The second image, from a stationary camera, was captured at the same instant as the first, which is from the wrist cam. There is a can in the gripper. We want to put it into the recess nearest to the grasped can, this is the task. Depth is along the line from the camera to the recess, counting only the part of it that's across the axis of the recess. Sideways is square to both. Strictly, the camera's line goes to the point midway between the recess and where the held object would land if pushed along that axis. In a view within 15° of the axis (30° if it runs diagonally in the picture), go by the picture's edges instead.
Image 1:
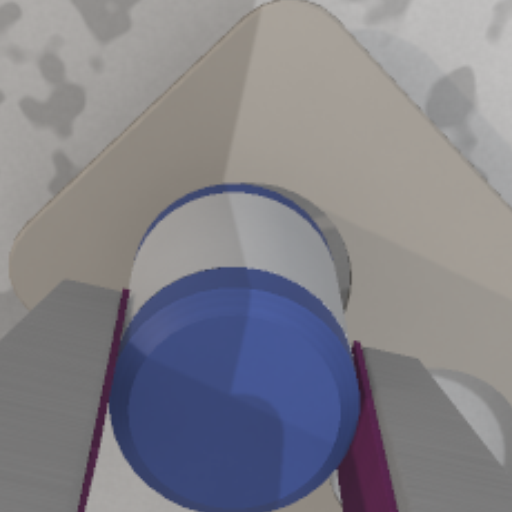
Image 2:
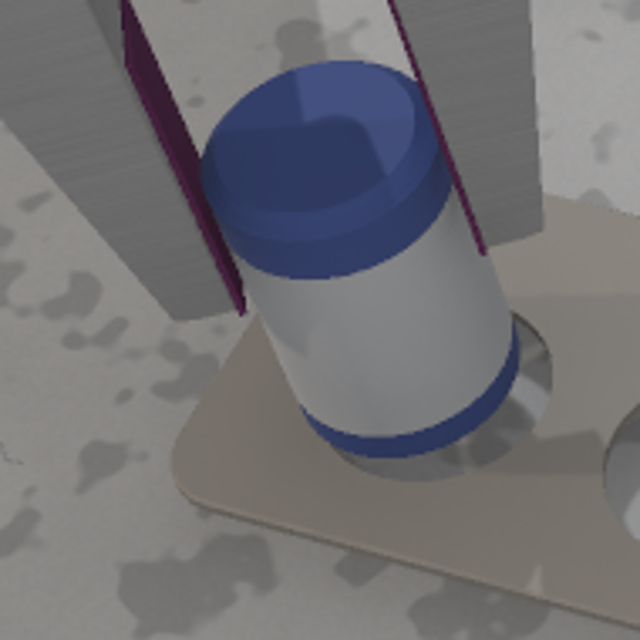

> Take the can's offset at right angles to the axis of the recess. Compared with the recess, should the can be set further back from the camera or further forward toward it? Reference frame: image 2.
Further forward

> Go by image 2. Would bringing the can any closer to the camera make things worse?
No

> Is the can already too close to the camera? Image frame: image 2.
No

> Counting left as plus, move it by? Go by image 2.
-2 mm

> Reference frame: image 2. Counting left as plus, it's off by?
2 mm

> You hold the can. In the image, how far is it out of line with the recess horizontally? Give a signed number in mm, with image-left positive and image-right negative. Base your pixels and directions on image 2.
+2 mm

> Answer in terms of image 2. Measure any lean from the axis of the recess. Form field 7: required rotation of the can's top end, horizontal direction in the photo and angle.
Right, 3.5°
